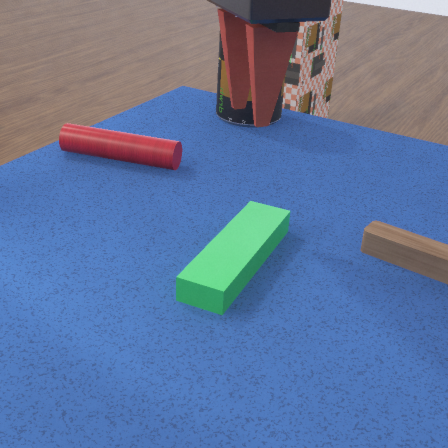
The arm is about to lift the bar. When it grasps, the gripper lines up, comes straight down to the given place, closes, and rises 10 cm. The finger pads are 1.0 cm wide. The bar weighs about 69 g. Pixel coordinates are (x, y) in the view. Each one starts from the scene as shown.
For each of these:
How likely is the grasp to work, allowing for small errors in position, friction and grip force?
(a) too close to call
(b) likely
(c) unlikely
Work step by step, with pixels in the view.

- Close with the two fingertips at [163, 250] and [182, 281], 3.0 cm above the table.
Way in: clear.
Between the pads: nothing. They close 1.1 cm short of it.
Answer: c

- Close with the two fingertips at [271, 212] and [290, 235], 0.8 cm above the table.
Way in: clear.
The fingers overlap it by 1.0 cm from their tips.
They meet a corner or a slope.
That's too steep for friction to hold.
Answer: c
